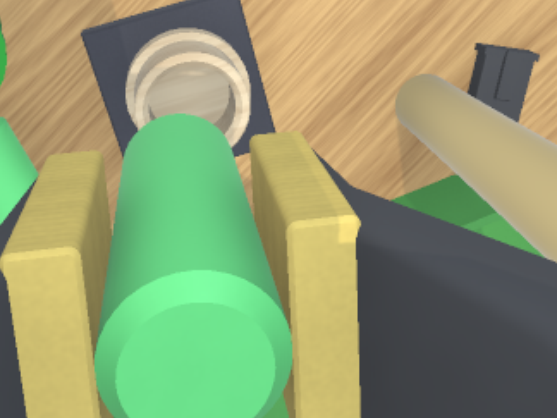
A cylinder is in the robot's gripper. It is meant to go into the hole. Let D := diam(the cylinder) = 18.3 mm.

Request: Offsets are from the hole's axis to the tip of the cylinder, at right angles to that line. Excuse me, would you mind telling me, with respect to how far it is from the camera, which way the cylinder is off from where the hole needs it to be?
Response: Too near the camera

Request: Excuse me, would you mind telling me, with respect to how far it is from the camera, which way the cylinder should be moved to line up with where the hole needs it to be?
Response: Farther from the camera

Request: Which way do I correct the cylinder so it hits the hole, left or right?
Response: right

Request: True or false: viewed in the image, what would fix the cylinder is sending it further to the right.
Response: True

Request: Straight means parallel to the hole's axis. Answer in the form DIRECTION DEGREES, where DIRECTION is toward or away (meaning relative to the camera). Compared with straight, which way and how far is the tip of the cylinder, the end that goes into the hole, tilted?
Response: away 3

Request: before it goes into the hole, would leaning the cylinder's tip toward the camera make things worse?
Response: no

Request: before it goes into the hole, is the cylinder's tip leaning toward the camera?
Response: no
